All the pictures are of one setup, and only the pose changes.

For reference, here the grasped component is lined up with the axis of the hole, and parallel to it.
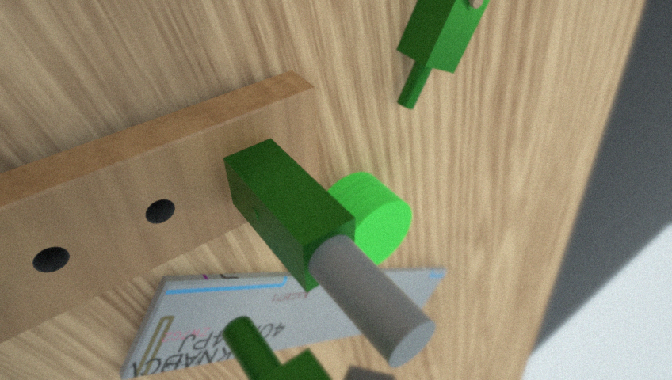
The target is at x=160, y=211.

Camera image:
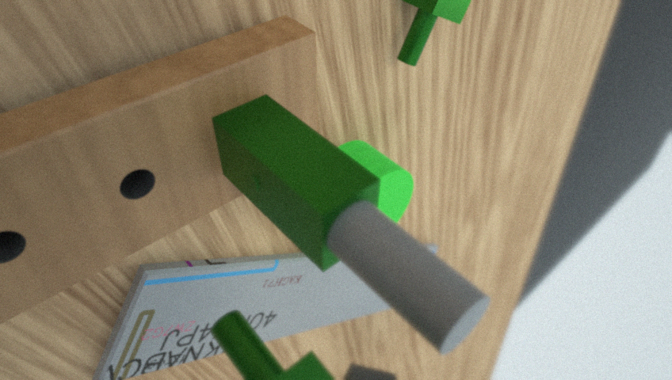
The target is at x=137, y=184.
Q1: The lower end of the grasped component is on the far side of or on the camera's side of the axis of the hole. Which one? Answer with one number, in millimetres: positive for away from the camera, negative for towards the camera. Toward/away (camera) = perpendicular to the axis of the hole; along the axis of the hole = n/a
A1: +8
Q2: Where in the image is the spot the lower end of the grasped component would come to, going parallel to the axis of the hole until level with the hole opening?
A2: x=150, y=225

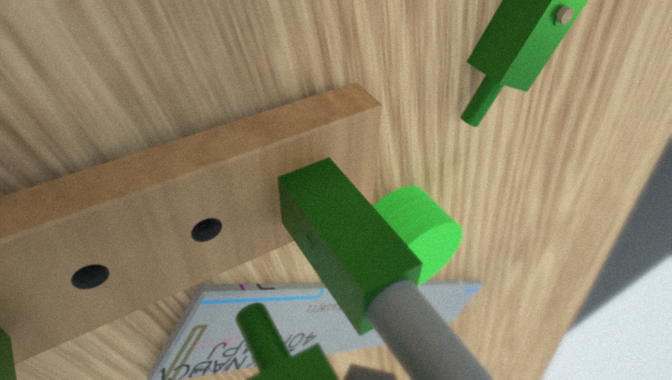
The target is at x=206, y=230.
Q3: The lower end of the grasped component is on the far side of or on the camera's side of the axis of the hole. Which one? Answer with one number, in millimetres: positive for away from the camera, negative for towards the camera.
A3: 0
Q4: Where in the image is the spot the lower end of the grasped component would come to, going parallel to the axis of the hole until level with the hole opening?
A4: x=206, y=230

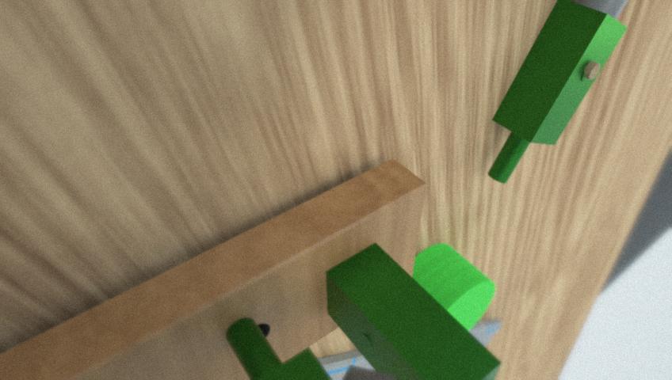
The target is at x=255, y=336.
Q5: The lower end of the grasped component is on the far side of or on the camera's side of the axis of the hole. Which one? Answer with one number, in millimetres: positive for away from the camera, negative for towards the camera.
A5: -4
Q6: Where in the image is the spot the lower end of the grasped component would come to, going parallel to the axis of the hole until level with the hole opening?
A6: x=239, y=327
